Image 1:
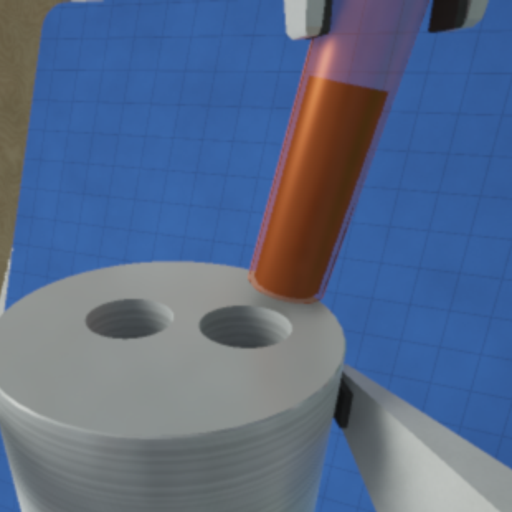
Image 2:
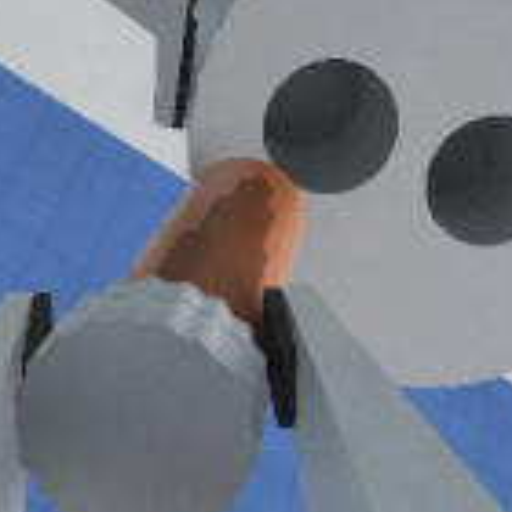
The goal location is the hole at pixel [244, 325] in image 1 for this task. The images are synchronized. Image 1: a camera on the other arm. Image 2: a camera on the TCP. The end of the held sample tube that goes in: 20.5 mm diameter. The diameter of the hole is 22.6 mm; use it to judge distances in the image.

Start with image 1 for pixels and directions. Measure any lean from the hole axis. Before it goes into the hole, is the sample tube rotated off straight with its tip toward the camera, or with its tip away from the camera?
It's rotated with its tip toward the camera.
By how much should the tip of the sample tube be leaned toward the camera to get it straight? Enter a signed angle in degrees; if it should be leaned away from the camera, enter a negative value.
-3.7°
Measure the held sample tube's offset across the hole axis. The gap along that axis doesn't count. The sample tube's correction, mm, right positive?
-9.2 mm
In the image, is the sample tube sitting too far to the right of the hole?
Yes
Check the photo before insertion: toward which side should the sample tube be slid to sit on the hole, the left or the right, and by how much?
The left, 9.2 mm
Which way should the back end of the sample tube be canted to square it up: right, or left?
It should be canted left.
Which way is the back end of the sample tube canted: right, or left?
It's canted right.
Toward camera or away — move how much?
18.1 mm toward the camera.
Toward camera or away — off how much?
18.1 mm away from the camera.
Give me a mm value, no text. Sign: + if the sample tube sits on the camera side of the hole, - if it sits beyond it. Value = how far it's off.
-18.1
